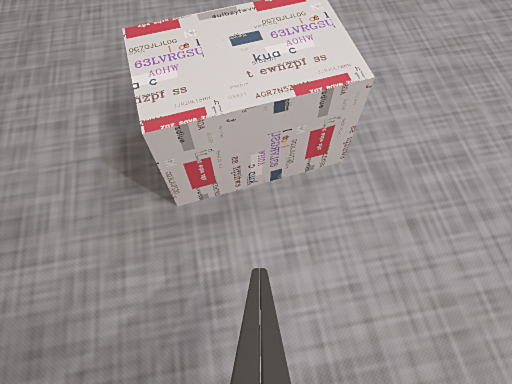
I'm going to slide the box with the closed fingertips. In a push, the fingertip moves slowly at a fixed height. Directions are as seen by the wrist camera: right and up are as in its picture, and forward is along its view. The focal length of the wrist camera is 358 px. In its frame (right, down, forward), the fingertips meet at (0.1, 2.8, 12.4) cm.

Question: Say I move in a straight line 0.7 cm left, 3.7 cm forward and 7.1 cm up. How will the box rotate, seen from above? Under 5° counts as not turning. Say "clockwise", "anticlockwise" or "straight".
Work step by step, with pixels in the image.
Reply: The push goes from (259, 273) to (242, 96).
In the image, it goes mostly up.
The center of mass is at (245, 102). Projected to the push's height, it's at (243, 77).
The push's line passes through the center of mass.
Pushing up, through the center of mass, slides it with almost no turn.
Answer: straight

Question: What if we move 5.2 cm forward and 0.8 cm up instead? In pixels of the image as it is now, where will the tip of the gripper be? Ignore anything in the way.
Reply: (258, 234)

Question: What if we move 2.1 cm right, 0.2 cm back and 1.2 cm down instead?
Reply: (320, 310)
